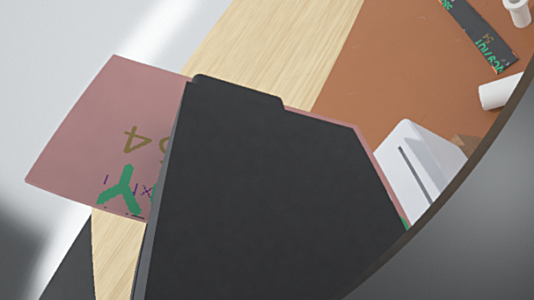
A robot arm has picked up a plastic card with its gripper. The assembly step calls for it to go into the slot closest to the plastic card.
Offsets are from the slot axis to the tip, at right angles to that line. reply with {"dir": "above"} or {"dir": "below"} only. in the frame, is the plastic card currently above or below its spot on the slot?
{"dir": "above"}
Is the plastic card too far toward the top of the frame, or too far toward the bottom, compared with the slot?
Too far toward the top
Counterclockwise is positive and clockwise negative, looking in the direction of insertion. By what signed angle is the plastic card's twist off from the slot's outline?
+2°
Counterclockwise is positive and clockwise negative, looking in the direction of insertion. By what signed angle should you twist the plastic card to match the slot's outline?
-2°
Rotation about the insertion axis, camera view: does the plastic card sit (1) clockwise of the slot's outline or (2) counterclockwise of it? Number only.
2
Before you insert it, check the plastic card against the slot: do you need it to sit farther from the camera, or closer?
Closer
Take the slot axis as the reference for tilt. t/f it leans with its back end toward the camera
false
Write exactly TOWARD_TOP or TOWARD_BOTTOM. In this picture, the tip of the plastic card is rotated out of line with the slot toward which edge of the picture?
TOWARD_TOP
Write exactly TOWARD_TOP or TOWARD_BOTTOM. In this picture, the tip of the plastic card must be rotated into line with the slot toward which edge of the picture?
TOWARD_BOTTOM
